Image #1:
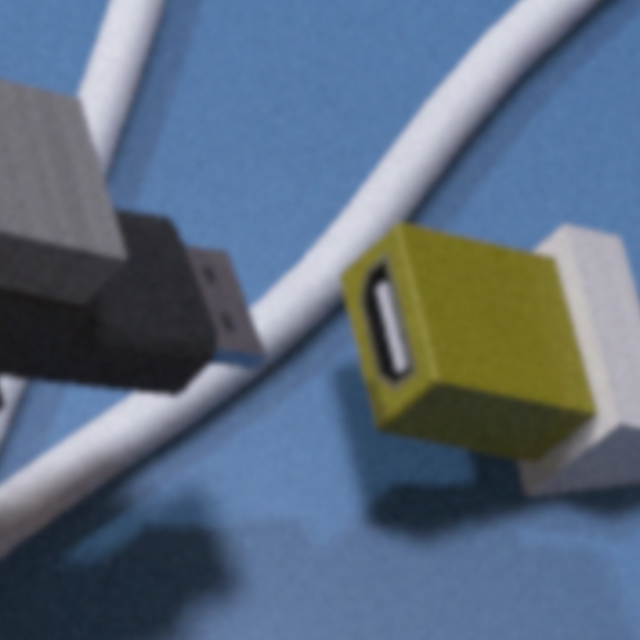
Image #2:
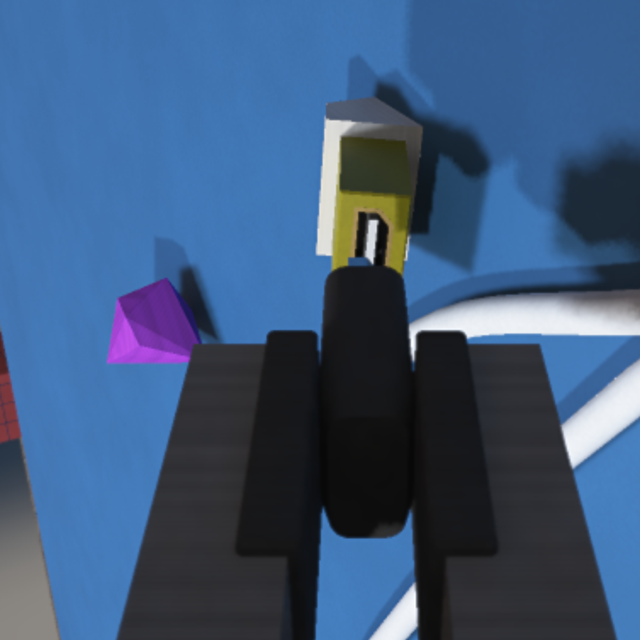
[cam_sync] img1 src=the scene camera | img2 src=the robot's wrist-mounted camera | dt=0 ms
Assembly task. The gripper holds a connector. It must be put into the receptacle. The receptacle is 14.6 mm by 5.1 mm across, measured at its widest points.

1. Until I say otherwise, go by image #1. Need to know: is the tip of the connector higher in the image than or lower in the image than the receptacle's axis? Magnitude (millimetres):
2.1 mm lower
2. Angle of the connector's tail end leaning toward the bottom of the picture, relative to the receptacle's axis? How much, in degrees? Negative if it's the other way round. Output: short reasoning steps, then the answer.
Tip at [237, 314]
10 mm back along its center line: [165, 305]
If it were straight, that would be at [162, 299]
The difference has a component of 5.6 px toward the bottom of the picture
At about 9.25 px/mm, that's 5.6 / 9.25 = 0.6 mm
Its tail end leans asin(0.6 / 10) = 3° that way, so its tip points toward the top of the picture
Final answer: 3
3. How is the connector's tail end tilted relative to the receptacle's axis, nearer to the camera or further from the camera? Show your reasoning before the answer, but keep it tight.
If it were straight, the connector would be seen about 55° from end-on
It's seen about 51° from end-on
Its tail end leans 55 - 51 = 4° nearer to the camera, so its tip points further from the camera
Final answer: Nearer
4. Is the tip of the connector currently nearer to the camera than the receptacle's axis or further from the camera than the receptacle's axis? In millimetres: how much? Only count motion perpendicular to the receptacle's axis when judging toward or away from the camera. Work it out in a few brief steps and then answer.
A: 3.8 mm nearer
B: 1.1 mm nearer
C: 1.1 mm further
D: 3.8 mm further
Image #1: tip at [237, 314], receptacle at [385, 325]
Image #2: tip at [364, 302], receptacle at [370, 253]
Let g be the gap along the axis, d the offset away from image #1's camera, and s the offset downward in image #1
s ≈ 2.1 mm
In image #1 it looks 15.9 mm out along the axis: 0.8 g + 0.6 d = 15.9
In image #2 it looks -1.2 mm across the axis (right is positive): 0.7 d + 0.71 s = -1.2
Solving: g = 22.8 mm, d = -3.8 mm
Final answer: A
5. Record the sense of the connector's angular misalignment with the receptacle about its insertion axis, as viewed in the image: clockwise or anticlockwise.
anticlockwise
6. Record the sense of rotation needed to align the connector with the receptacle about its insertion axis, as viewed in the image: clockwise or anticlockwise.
clockwise
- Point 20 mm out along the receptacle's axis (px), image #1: [242, 295]
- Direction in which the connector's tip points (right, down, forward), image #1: [0.83, 0.14, 0.53]
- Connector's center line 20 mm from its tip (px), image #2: [365, 371]
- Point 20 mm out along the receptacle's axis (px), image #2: [373, 317]
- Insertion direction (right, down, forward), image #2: [-0.02, -0.55, 0.83]
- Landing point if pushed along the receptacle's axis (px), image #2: [361, 230]
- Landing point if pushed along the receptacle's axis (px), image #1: [402, 348]
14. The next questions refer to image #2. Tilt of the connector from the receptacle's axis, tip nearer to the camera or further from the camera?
Further
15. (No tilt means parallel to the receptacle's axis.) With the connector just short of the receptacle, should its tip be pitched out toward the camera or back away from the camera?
Out toward the camera
